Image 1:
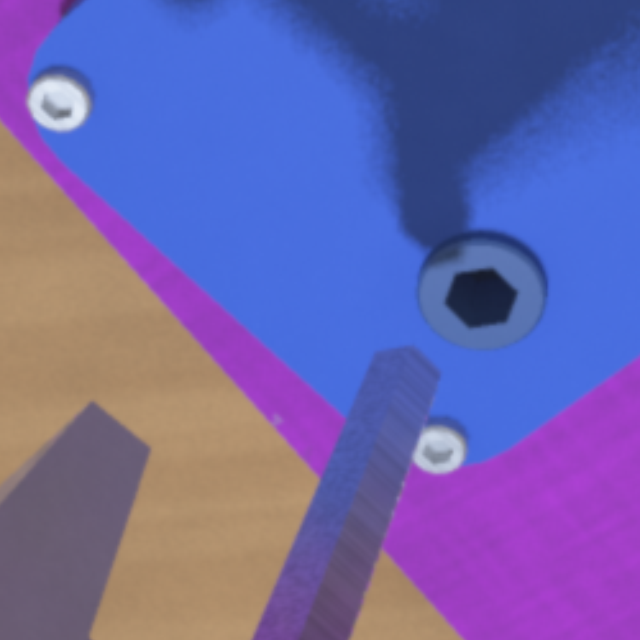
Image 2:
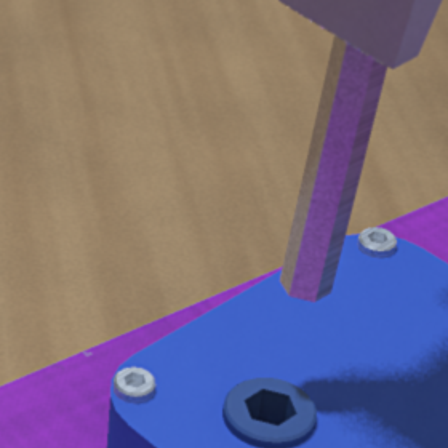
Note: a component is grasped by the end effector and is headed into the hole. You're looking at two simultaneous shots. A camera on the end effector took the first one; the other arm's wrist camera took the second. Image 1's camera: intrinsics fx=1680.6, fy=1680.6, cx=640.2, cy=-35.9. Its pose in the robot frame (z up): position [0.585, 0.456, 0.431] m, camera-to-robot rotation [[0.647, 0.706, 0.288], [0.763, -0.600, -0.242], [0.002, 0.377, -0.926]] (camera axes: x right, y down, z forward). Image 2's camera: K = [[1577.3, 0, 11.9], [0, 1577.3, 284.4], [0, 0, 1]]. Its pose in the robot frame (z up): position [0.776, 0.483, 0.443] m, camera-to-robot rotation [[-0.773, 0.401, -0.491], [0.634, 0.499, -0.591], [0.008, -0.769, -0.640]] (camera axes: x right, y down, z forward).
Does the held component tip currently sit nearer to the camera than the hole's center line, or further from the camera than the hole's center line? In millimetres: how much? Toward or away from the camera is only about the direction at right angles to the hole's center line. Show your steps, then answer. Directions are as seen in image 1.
Image 1: tip at [404, 375], hole at [481, 298]
Image 2: tip at [304, 289], hole at [270, 407]
Let g be the gap along the axis, d the offset away from image 1's camera, and s the offset to the right in image 1
s ≈ -5.7 mm
In image 1 it looks 7.6 mm out along the axis: 0.56 g + 0.83 d + 0.03 s = 7.6
In image 2 it looks 16.5 mm out along the axis: 0.73 g - 0.01 d - 0.69 s = 16.5
Solving: g = 17.2 mm, d = -2.2 mm
Answer: 2.2 mm nearer

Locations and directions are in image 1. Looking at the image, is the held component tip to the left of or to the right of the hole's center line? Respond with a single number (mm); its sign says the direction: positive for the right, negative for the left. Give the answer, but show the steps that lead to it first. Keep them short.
Tip at [404, 375], hole at [481, 298]
Gap along the axis ≈ 17.3 mm
Pushed straight in, it lands at [427, 269]
Its miss has a component of 58.1 px to the left
Scale that way ≈ 10.14 px/mm
Offset = 58.1 / 10.14 = 5.7 mm
Answer: -5.7

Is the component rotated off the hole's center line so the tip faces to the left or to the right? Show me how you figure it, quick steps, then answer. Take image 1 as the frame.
Tip at [404, 375]
30 mm back along its center line: [318, 599]
If it were straight, that would be at [351, 625]
The difference has a component of 37.4 px to the left
At about 13.92 px/mm, that's 37.4 / 13.92 = 2.7 mm
Its back end leans asin(2.7 / 30) = 5° that way, so its tip points to the right
Answer: right

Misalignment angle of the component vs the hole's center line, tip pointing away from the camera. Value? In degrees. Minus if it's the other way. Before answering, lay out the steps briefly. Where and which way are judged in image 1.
If it were straight, the component would be seen about 37° from end-on
It's seen about 34° from end-on
Its back end leans 37 - 34 = 3° nearer to the camera, so its tip points further from the camera
Answer: 3

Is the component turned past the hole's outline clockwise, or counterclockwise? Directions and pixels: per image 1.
counterclockwise

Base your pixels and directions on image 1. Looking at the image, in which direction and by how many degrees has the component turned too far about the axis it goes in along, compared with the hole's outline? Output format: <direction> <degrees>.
counterclockwise 3
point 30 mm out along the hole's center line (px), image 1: [449, 501]
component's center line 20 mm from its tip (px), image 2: [334, 163]
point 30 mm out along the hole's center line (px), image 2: [296, 238]
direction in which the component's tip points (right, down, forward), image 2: [-0.08, 0.81, 0.58]
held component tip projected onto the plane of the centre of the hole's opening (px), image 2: [289, 382]

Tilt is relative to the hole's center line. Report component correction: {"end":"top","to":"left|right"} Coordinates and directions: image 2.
{"end":"top","to":"left"}
